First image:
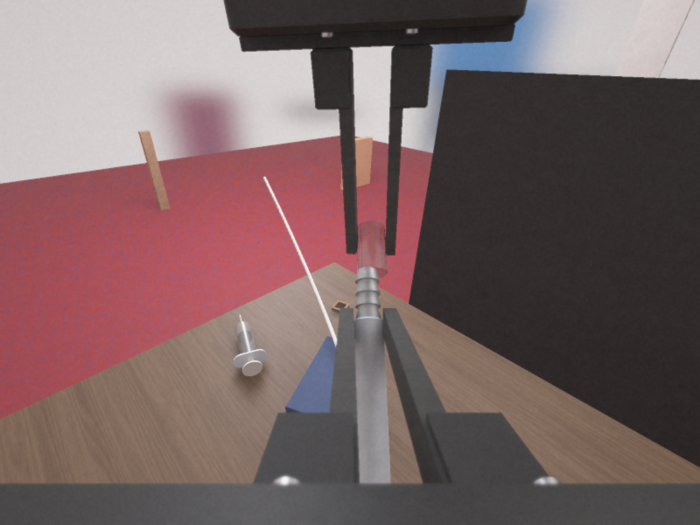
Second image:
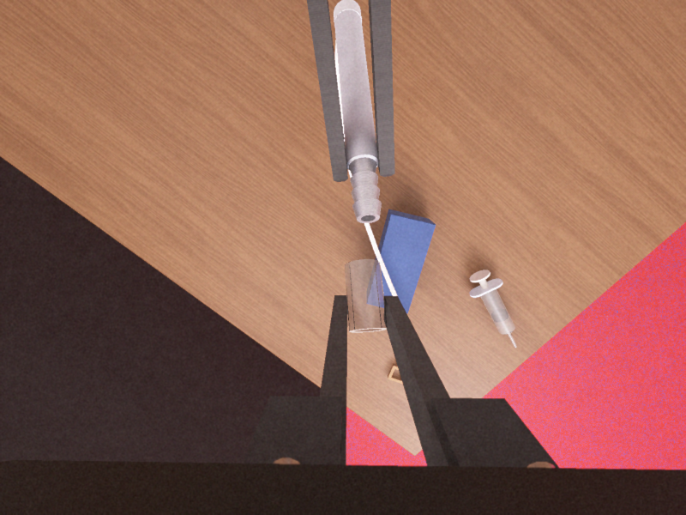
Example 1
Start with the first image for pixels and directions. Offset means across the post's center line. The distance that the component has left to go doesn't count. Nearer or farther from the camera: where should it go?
nearer
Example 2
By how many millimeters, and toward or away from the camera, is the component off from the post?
29.0 mm away from the camera.
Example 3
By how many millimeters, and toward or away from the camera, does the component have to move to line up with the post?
29.0 mm toward the camera.
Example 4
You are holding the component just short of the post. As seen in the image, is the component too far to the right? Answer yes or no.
Yes
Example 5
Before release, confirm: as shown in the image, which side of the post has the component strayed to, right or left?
Right
